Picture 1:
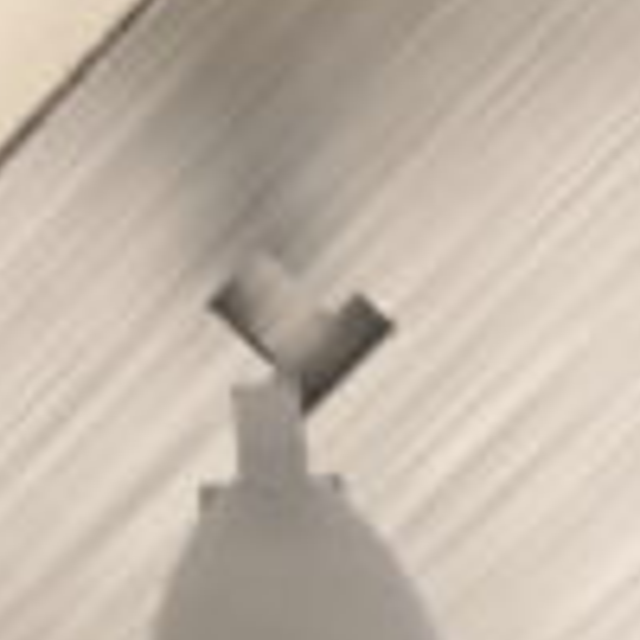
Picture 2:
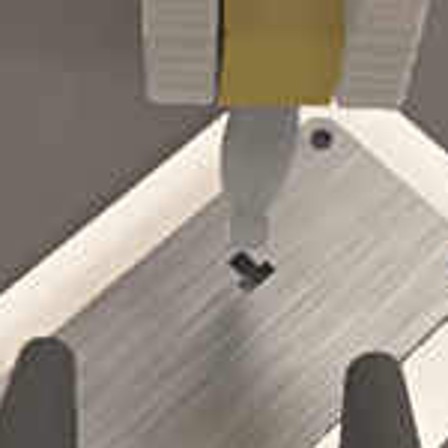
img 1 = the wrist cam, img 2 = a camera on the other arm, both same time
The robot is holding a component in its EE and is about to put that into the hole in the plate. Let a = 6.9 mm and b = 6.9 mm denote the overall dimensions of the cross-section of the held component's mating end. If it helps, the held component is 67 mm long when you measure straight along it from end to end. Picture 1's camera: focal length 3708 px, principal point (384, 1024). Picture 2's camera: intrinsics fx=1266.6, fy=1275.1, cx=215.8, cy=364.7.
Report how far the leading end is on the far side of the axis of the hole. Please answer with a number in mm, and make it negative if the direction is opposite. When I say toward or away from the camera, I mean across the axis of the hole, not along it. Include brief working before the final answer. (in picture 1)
Picture 1: leading end at (268, 450), hole at (289, 329)
Picture 2: leading end at (245, 231), hole at (248, 268)
Let g be the gap along the axis, d the offset away from picture 1's camera, and s the offset to the right in picture 1
s ≈ -1.5 mm
In picture 1 it looks 5.5 mm out along the axis: 0.3 g + 0.95 d + 0.01 s = 5.5
In picture 2 it looks 6.6 mm out along the axis: 0.45 g - 0.88 d + 0.14 s = 6.6
Solving: g = 16.4 mm, d = 0.6 mm
So: 0.6
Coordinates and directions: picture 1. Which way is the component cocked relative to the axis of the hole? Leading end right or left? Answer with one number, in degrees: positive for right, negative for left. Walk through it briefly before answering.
Leading end at (268, 450)
20 mm back along its center line: (289, 615)
If it were straight, that would be at (278, 608)
The difference has a component of 10.0 px right
At about 23.73 px/mm, that's 10.0 / 23.73 = 0.4 mm
Its back end leans asin(0.4 / 20) = 1° that way, so its leading end points left
So: -1
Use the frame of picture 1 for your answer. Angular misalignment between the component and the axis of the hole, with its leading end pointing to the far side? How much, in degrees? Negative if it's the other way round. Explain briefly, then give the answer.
If it were straight, the component would be seen about 19° from end-on
It's seen about 20° from end-on
Its back end leans 20 - 19 = 1° to the far side, so its leading end points to the near side
So: -1
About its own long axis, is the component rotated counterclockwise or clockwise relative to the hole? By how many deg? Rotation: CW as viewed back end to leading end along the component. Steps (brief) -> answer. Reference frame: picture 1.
Across its leading end, its midline runs from (195, 455) to (341, 444)
Matched to the hole, that would run from (218, 500) to (319, 399)
So it's rolled about 42° clockwise
So: Clockwise, 42°
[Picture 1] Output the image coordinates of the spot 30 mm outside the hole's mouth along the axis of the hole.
(307, 539)
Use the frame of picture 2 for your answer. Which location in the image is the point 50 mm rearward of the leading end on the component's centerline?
(271, 70)
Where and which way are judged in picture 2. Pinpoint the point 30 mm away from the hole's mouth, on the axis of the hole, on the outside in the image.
(257, 189)
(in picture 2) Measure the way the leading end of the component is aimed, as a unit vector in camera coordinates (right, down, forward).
[-0.05, 0.36, 0.93]
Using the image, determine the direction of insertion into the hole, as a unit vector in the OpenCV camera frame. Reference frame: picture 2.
[-0.03, 0.38, 0.92]
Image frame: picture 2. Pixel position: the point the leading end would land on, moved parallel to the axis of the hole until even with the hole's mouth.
(240, 271)
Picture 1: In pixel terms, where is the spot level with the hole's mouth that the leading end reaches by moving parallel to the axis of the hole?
(261, 343)
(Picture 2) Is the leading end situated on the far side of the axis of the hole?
No
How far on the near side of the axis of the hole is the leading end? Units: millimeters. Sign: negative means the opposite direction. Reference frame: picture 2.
0.8
